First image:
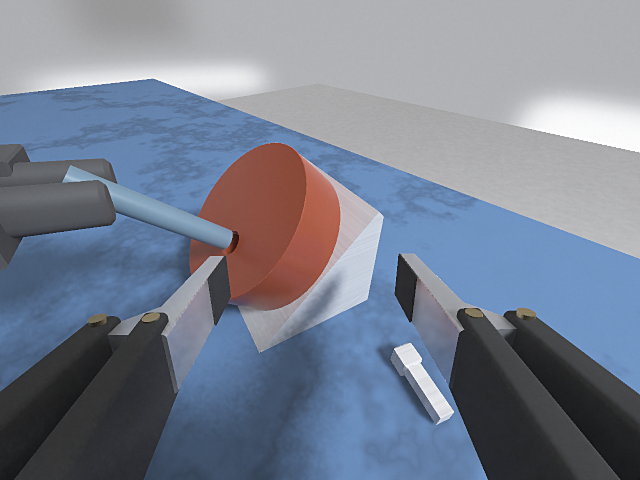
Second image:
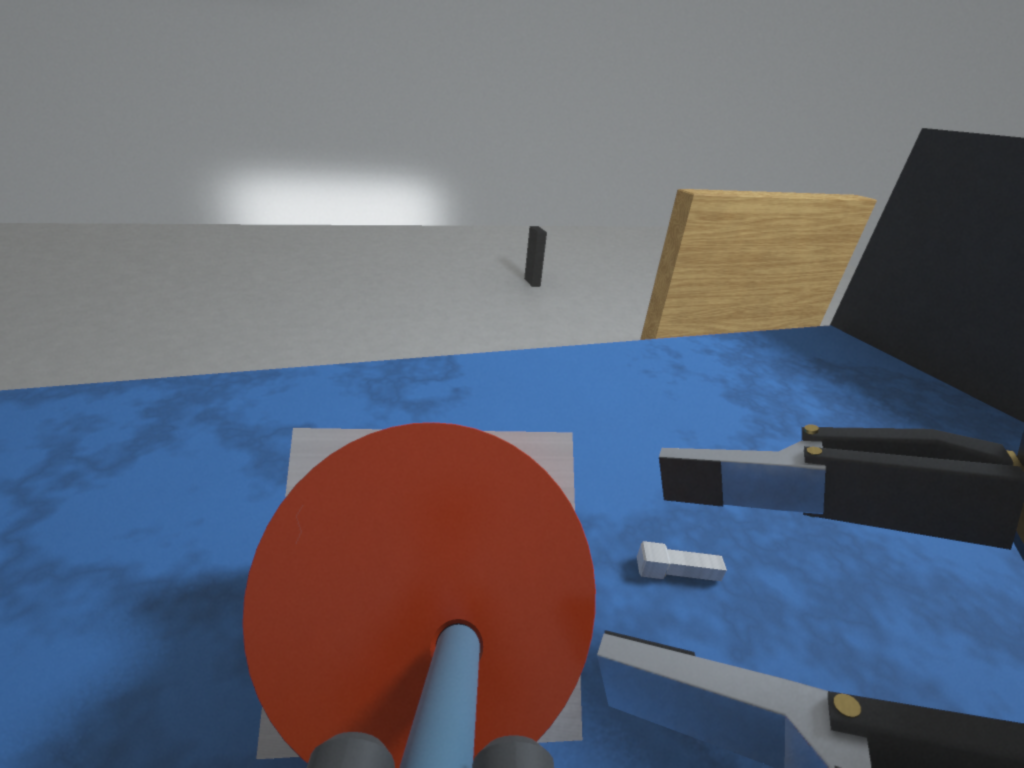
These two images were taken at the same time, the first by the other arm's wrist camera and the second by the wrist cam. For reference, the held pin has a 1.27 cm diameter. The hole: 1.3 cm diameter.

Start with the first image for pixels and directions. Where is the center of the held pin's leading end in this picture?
(226, 239)
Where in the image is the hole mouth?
(230, 242)
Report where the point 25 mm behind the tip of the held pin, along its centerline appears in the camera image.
(186, 224)
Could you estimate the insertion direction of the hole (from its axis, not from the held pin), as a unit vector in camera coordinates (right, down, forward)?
[0.59, 0.35, 0.73]
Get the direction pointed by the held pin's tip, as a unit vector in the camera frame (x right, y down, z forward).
[0.67, 0.33, 0.66]
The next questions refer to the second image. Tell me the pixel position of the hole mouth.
(456, 647)
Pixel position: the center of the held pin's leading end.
(458, 647)
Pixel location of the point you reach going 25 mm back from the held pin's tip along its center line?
(451, 685)
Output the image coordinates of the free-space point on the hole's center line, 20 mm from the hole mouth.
(457, 669)
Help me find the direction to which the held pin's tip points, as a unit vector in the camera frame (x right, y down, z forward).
[-0.04, 0.17, 0.98]
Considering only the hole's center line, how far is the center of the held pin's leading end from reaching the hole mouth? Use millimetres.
3.6 mm
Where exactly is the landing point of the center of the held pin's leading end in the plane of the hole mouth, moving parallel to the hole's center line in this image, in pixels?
(457, 644)
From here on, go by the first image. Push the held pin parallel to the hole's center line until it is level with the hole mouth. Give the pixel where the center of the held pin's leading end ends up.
(231, 241)
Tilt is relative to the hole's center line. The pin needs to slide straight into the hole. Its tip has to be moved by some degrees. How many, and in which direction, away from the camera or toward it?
5 degrees, away from the camera.
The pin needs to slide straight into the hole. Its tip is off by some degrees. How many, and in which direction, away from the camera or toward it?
5 degrees, toward the camera.
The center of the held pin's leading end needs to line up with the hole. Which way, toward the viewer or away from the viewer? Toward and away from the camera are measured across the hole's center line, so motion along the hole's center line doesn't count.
away
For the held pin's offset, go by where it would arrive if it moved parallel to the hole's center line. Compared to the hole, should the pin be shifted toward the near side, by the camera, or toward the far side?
Toward the far side, 0.6 mm.
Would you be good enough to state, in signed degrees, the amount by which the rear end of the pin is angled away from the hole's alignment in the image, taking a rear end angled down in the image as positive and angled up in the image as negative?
+2°
